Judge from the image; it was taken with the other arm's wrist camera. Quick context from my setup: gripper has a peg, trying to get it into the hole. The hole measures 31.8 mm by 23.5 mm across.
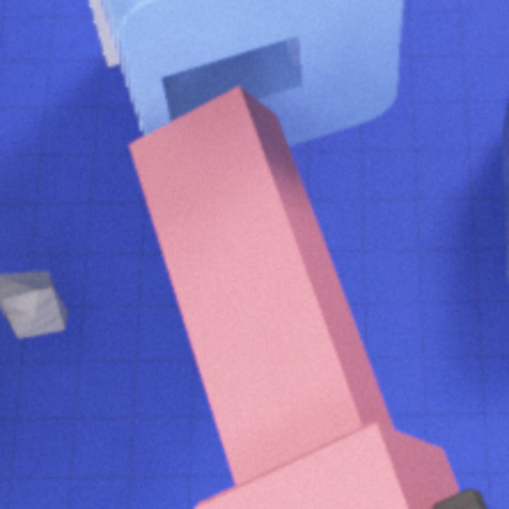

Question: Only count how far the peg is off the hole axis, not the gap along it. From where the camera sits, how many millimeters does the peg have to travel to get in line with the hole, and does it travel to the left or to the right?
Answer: 10.0 mm, to the right
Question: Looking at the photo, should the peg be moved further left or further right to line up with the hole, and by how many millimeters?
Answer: Further right, 10.0 mm
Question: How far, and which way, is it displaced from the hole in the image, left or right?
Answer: 10.0 mm left
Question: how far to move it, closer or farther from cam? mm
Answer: closer, 12.1 mm
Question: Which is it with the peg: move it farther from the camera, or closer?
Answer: Move it closer to the camera, 12.1 mm.
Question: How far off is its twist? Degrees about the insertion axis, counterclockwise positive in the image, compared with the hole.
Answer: +23
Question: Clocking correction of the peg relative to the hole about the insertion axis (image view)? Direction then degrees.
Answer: CW 23 deg
